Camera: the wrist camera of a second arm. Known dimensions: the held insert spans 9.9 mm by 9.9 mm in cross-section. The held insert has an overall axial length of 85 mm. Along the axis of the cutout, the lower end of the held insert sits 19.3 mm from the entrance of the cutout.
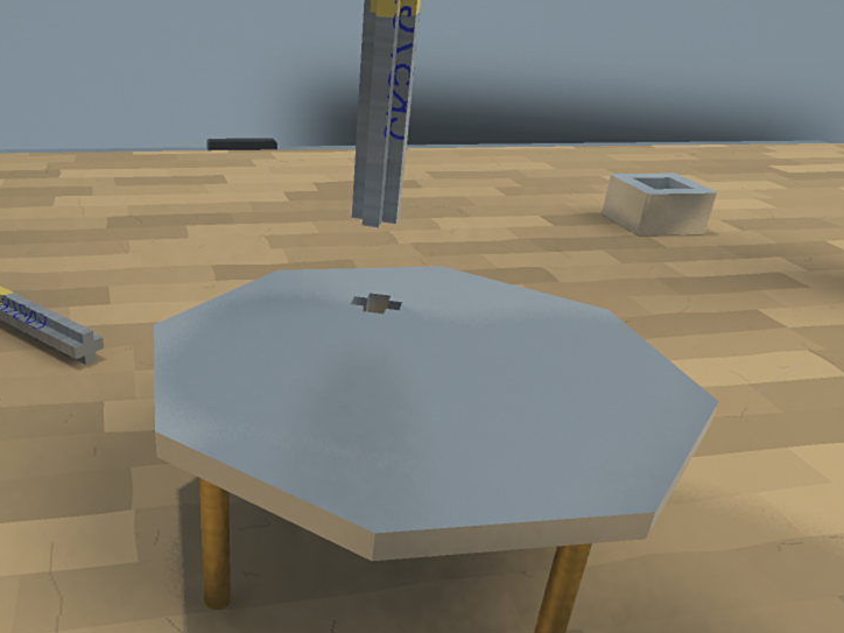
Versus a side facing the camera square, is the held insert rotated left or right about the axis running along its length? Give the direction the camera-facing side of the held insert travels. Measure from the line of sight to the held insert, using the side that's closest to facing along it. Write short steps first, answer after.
Across its tip, its midline runs from (353, 214) to (397, 220)
Square to the camera, that would run from (353, 216) to (398, 218)
So it's rolled about 11° left
So: left
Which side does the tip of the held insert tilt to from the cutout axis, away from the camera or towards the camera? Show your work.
If it were straight, the held insert would be seen about 73° from end-on
It's seen about 66° from end-on
Its top leans 73 - 66 = 7° towards the camera, so its tip points away from the camera
So: away
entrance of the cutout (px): (376, 303)
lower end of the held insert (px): (375, 217)
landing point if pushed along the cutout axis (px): (368, 300)
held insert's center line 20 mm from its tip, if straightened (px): (384, 120)
